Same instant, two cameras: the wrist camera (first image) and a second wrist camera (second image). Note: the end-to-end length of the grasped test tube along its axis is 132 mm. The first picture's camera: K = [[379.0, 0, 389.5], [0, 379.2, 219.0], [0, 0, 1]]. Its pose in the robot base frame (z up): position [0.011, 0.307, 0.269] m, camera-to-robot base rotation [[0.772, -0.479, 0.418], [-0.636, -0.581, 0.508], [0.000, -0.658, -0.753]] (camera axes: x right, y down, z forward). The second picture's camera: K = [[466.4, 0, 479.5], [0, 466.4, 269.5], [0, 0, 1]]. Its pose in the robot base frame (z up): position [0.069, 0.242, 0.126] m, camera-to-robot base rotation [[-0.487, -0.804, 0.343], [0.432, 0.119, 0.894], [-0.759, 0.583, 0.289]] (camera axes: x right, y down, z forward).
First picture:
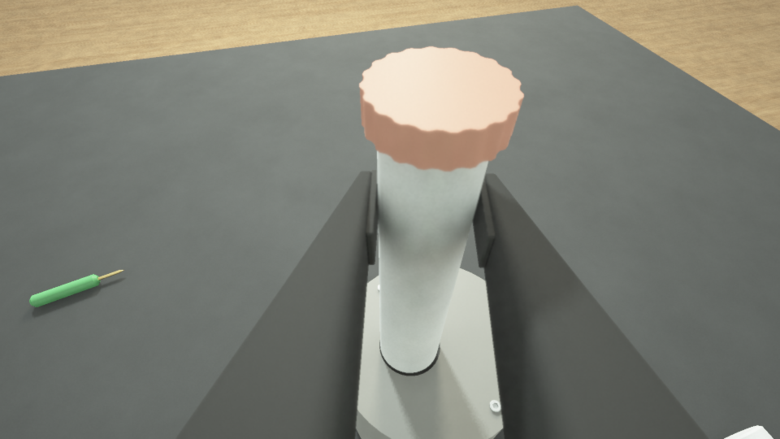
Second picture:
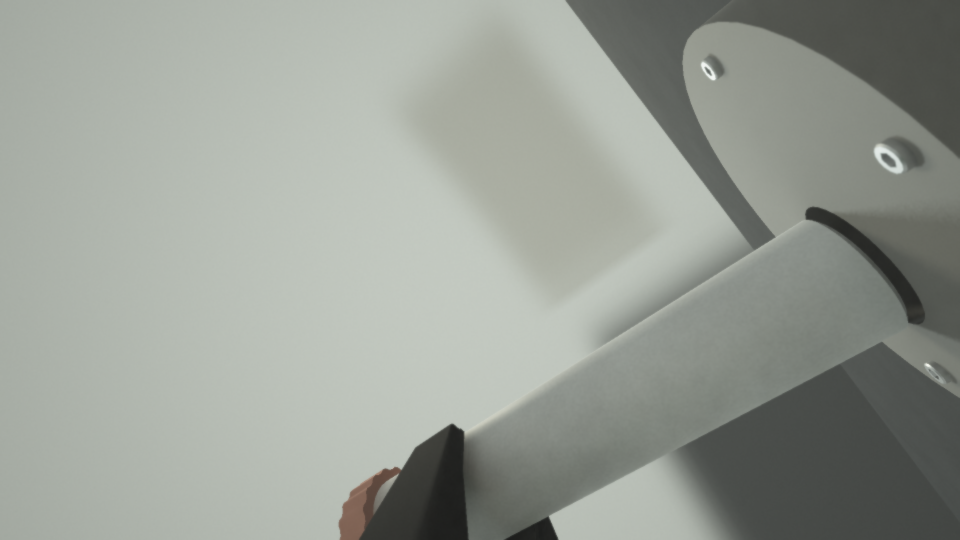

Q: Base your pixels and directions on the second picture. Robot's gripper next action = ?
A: It's lined up and straight, so slide it straight in.
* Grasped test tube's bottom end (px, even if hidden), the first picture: [408, 344]
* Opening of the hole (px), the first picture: [409, 345]
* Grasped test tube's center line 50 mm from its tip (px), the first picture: [415, 289]
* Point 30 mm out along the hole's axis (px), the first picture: [412, 315]
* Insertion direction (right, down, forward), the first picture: [0.00, 0.66, 0.75]
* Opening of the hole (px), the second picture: [859, 263]
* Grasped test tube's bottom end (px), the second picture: [853, 270]
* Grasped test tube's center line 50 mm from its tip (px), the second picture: [638, 394]
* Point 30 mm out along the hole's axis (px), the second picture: [722, 344]
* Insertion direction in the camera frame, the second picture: [0.76, -0.58, -0.29]
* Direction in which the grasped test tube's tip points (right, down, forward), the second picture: [0.77, -0.57, -0.28]
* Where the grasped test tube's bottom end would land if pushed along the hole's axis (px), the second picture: [861, 266]
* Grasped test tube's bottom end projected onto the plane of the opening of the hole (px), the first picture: [408, 345]
